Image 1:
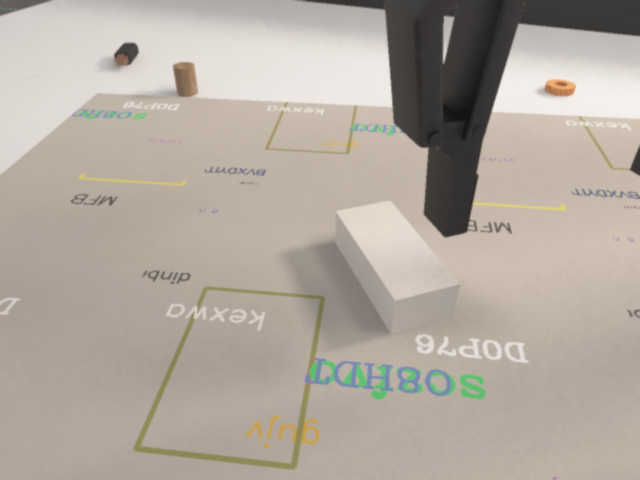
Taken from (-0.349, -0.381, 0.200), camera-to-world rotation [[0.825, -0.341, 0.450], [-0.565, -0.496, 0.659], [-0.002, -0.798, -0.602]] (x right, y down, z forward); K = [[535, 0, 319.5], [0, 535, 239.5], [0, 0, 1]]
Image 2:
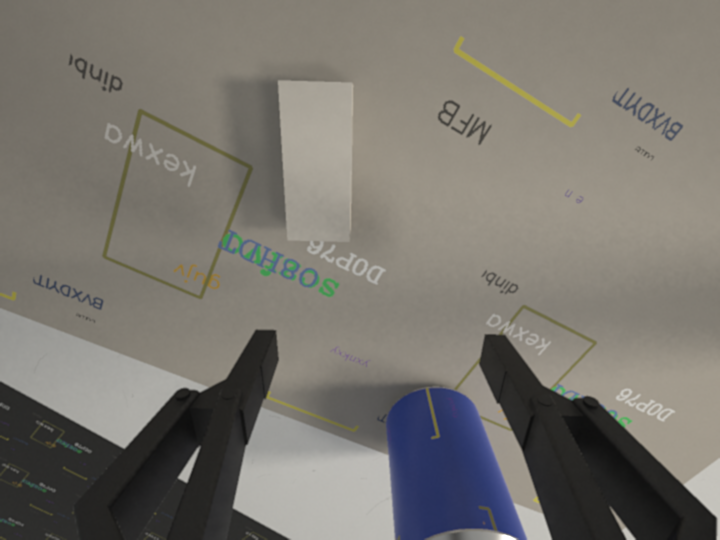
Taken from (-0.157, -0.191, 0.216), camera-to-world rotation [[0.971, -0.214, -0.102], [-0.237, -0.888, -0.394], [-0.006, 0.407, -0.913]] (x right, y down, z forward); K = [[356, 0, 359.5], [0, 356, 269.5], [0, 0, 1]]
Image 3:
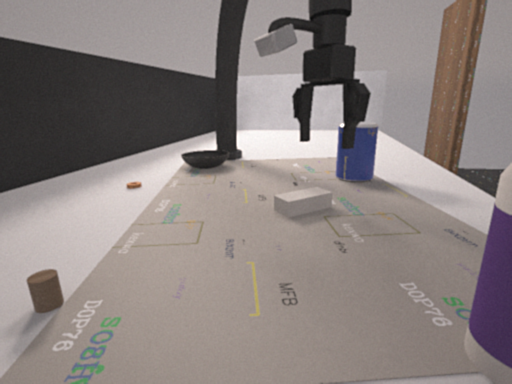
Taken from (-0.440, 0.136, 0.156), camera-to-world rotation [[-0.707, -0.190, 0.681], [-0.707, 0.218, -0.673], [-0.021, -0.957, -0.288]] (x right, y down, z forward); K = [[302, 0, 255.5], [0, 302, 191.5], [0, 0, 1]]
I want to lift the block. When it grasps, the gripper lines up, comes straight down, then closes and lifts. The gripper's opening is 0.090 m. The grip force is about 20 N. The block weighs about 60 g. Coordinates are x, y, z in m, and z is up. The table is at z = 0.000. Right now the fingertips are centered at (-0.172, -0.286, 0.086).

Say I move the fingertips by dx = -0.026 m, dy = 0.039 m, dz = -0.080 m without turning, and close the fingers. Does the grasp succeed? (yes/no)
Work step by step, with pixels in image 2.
Open fingertips: (244, 223) and (392, 226)
Their height above the table: 0.006 m
Way in: clear.
The fingers overlap it by 0.017 m from their tips.
Width at the pads: 0.035 m
Once gripped, the pads press on it head-on.
Weight: about 60 g
Center of mass: (319, 165), 0.037 m horizontally from the middle of where it's gripped
The pads can hold that.
Answer: yes
